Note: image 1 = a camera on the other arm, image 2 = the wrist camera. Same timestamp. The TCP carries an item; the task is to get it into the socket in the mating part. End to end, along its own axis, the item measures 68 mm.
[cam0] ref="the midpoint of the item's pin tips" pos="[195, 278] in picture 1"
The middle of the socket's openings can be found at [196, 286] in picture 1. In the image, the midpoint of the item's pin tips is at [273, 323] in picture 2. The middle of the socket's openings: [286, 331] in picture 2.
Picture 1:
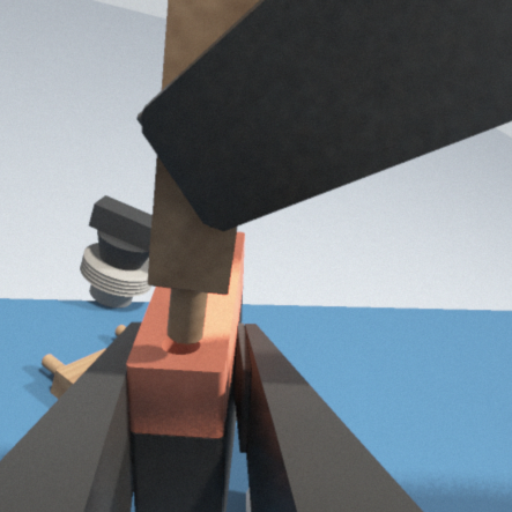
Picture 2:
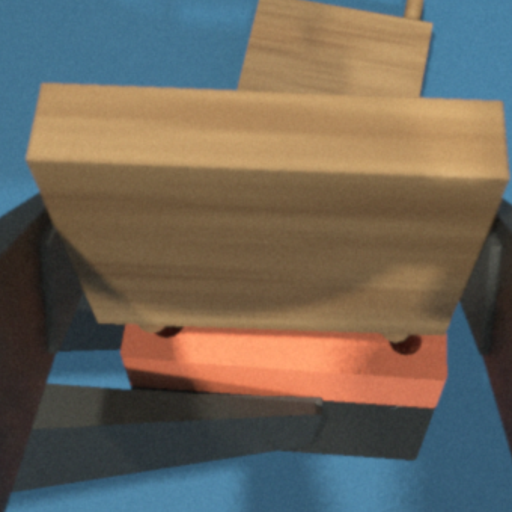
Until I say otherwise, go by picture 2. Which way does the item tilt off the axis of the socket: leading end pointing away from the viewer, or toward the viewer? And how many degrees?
away, 6°
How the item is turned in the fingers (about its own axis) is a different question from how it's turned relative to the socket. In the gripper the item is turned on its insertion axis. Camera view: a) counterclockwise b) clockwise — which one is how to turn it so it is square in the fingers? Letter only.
a
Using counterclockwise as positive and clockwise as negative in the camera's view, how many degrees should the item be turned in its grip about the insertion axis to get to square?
+2°
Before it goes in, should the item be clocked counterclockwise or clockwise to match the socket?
clockwise
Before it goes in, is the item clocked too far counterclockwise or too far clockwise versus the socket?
counterclockwise
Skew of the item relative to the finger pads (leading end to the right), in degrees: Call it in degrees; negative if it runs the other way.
1
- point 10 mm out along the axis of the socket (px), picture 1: [196, 239]
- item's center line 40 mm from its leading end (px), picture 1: [219, 59]
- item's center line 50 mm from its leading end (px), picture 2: [271, 196]
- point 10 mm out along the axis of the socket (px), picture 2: [287, 306]
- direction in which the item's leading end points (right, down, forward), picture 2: [-0.03, 0.49, 0.87]
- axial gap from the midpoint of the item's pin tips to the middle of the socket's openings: 3 mm
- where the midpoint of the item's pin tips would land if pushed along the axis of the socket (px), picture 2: [273, 330]
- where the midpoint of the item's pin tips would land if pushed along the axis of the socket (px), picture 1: [195, 292]
